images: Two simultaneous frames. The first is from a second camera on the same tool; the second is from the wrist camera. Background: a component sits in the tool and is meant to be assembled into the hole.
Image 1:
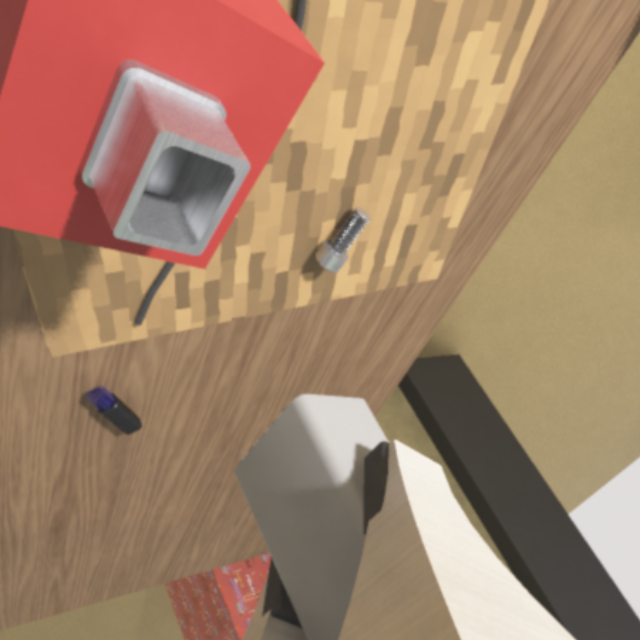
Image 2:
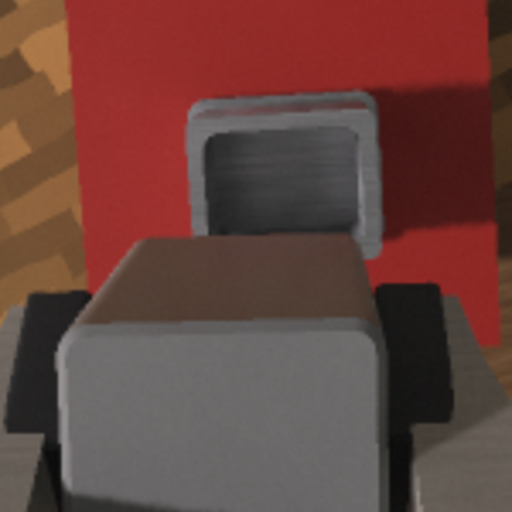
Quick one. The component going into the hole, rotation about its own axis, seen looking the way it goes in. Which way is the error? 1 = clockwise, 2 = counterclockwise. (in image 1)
1
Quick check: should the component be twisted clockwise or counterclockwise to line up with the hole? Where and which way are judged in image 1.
counterclockwise
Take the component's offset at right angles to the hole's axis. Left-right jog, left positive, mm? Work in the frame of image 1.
-1 mm
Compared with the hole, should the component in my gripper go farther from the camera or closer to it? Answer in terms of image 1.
It should go farther from the camera.
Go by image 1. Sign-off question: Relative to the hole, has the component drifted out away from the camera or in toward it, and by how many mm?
In toward the camera, 6 mm
